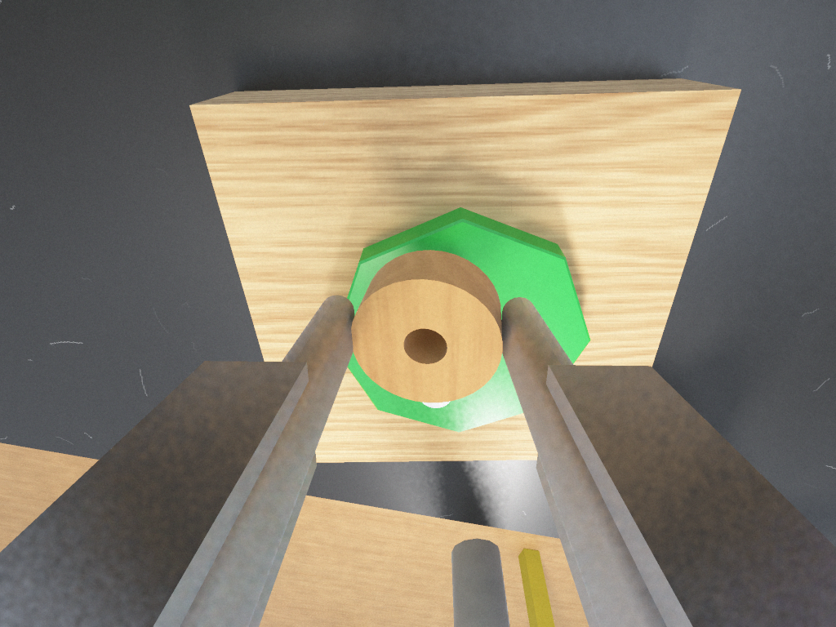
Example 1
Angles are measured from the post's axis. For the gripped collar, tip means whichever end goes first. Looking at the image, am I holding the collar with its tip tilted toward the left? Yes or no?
No
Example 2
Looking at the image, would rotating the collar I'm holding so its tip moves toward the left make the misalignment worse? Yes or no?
No
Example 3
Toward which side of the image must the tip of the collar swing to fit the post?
Left
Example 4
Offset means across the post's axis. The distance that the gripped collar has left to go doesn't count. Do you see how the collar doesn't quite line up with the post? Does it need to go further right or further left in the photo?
It needs to go further right.
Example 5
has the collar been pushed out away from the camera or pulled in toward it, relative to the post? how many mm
pulled in toward the camera, 42.8 mm
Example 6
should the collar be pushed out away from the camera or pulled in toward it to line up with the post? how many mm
pushed out away from the camera, 42.8 mm
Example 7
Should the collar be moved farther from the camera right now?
Yes
